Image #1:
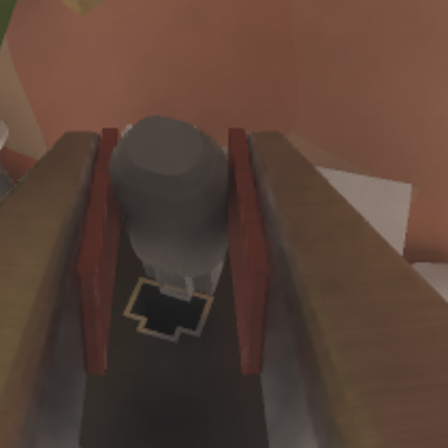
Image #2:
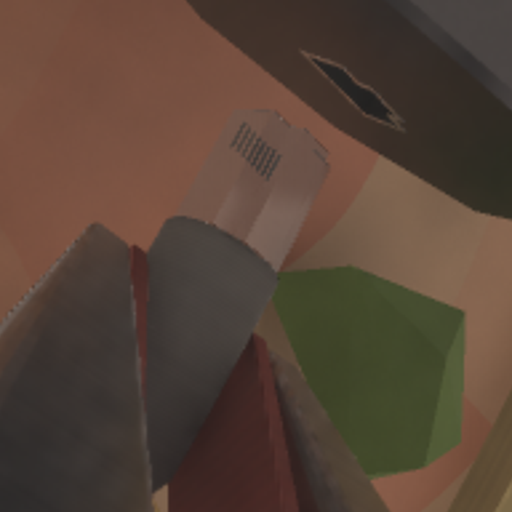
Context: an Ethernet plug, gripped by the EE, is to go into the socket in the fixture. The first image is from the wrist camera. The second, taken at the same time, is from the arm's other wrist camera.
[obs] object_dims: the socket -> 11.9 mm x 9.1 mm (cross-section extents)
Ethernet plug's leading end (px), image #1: [185, 268]
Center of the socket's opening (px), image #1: [168, 306]
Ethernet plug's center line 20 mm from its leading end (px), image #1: [178, 226]
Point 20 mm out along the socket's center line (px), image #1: [168, 240]
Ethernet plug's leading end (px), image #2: [283, 137]
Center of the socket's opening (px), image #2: [353, 91]
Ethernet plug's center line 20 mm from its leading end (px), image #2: [203, 286]
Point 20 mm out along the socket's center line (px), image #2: [250, 230]
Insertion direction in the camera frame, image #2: [0.61, -0.78, 0.15]
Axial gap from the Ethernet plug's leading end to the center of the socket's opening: 9 mm
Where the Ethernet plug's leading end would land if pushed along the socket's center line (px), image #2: [329, 75]
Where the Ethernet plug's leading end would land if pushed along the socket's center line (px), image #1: [185, 296]
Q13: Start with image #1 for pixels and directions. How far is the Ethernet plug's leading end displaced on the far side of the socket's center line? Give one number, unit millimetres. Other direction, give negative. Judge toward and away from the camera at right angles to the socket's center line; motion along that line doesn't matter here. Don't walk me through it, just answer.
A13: 2
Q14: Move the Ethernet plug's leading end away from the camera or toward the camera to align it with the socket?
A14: Toward
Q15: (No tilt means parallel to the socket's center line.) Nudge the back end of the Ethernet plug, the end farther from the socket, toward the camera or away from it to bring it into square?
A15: Away from it
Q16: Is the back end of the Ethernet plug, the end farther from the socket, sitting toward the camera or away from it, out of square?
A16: Toward the camera
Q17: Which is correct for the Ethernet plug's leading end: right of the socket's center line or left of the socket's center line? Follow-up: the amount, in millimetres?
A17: Right, 3 mm
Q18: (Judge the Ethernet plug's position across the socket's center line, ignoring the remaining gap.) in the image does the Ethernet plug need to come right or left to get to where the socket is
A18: left
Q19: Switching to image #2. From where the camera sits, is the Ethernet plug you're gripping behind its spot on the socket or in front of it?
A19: Behind
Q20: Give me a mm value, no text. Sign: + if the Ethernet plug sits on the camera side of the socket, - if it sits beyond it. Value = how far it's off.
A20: -1
